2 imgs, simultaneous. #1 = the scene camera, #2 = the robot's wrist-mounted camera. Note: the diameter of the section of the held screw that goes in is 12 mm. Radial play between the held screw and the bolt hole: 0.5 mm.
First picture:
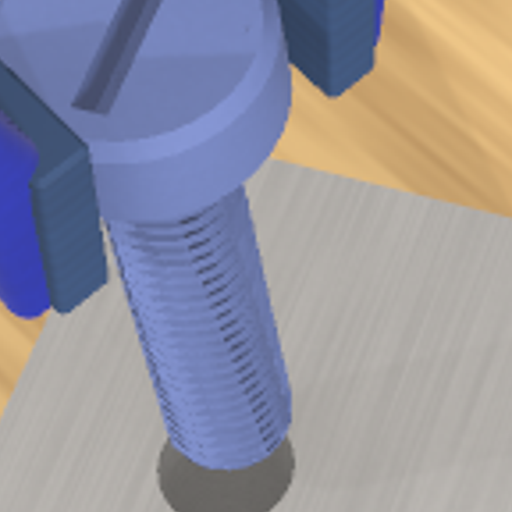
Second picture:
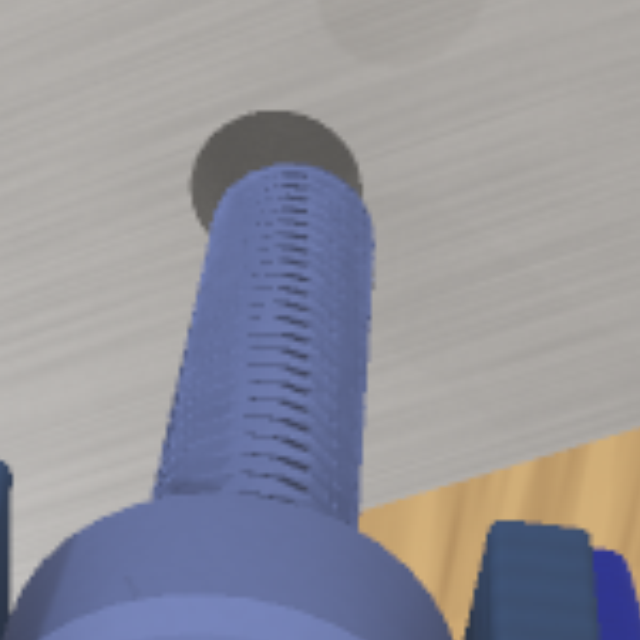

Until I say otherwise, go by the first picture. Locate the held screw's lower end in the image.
(229, 415)
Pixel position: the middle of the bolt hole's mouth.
(225, 466)
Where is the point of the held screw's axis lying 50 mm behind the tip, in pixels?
(148, 105)
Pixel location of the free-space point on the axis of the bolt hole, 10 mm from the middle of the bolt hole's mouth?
(213, 413)
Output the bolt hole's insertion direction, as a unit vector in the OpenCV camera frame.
[0.08, 0.58, 0.81]
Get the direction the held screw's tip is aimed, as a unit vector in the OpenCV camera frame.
[0.09, 0.57, 0.82]
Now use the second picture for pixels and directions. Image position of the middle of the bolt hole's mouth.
(276, 189)
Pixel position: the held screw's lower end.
(293, 235)
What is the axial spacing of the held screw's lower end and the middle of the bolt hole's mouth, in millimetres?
7.4 mm
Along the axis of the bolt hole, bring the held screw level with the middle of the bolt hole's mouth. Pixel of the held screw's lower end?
(298, 192)
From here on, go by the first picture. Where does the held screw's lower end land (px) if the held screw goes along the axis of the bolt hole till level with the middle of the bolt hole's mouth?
(239, 454)
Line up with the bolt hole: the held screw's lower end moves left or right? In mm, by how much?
Left, 1.4 mm
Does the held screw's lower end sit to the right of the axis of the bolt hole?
Yes
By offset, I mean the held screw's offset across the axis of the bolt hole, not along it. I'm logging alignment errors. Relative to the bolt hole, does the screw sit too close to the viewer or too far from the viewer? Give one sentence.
It sits too far from the viewer.
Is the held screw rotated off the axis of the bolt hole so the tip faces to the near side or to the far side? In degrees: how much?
Far side, 0.4°
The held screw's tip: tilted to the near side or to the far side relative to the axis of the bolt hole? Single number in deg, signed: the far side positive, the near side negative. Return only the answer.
0.4
